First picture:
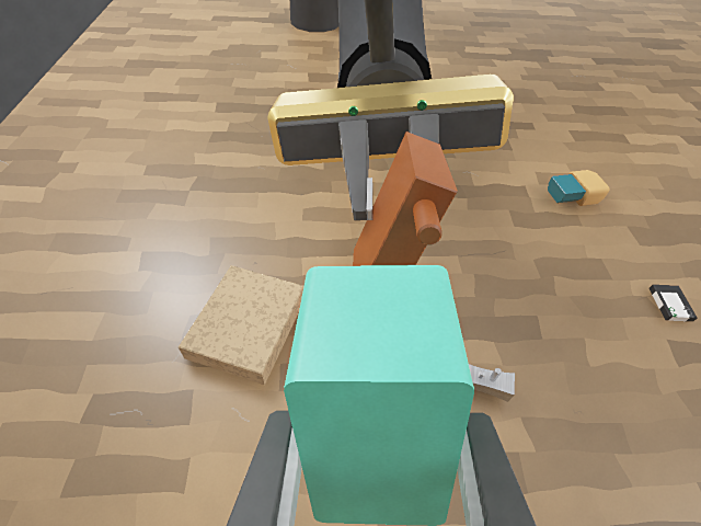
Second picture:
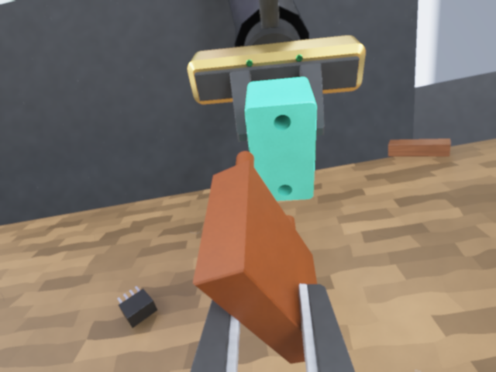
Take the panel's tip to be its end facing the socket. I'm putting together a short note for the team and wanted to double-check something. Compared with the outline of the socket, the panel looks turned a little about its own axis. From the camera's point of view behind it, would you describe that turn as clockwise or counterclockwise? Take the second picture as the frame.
Counterclockwise
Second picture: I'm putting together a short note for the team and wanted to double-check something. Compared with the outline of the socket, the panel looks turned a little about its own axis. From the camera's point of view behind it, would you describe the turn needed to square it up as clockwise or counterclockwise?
Clockwise
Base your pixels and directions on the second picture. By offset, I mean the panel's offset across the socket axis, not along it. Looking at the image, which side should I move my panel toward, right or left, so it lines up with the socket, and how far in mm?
Right, 7 mm
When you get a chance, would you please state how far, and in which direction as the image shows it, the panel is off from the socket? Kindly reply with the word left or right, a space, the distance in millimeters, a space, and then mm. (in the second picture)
left 7 mm
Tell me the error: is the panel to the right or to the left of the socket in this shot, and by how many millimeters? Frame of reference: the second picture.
To the left, 7 millimeters
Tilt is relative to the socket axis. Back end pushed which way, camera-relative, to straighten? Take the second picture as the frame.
Toward the camera.
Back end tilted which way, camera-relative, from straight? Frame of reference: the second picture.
Away from the camera.
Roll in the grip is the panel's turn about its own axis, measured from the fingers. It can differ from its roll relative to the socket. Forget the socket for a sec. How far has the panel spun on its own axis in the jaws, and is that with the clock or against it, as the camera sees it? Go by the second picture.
25 degrees against the clock
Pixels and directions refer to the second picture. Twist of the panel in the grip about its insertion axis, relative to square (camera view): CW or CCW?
CCW
